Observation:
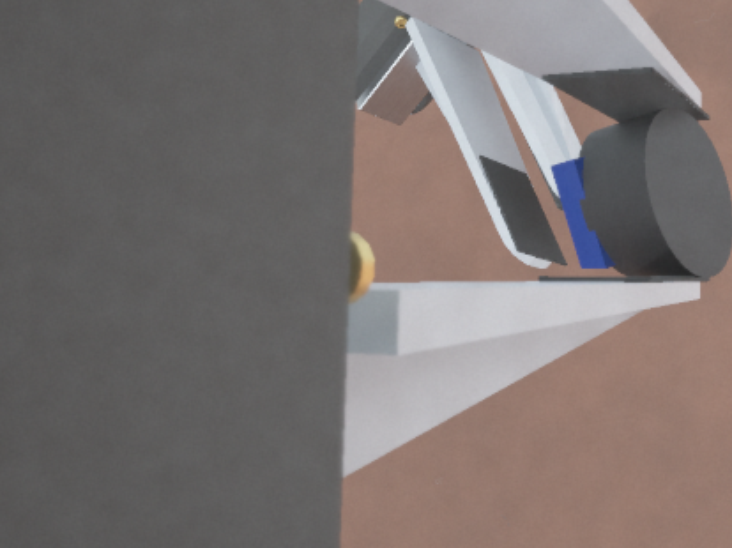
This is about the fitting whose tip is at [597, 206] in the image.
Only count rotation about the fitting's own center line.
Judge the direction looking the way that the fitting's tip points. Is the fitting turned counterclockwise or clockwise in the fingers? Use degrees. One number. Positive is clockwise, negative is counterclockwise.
-20
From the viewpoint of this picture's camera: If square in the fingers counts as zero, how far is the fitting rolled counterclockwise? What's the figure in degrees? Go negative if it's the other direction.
20
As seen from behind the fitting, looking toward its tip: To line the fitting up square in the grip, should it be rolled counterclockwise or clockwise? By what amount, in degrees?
20 degrees clockwise
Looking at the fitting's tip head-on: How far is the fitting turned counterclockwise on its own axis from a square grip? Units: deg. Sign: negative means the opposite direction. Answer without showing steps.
-20
